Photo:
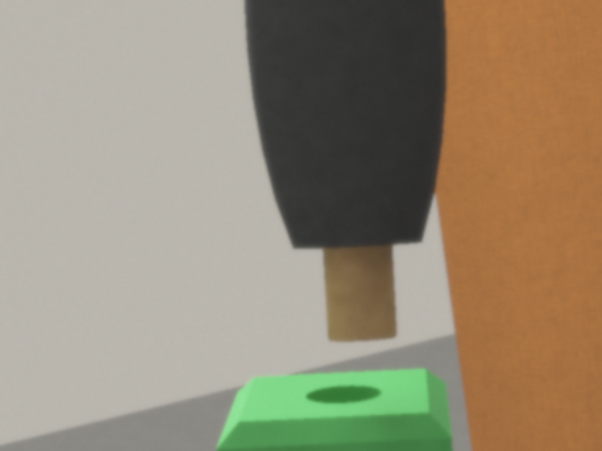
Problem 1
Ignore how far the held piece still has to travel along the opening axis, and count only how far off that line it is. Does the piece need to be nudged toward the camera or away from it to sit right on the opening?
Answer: Away from it
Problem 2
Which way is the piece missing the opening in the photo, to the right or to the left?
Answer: It's missing it to the right.
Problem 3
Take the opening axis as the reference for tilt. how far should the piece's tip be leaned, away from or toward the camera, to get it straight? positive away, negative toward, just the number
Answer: +8°
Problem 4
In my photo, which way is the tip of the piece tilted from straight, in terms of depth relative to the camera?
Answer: Toward the camera
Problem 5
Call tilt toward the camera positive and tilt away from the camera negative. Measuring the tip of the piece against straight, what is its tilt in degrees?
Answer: +8°
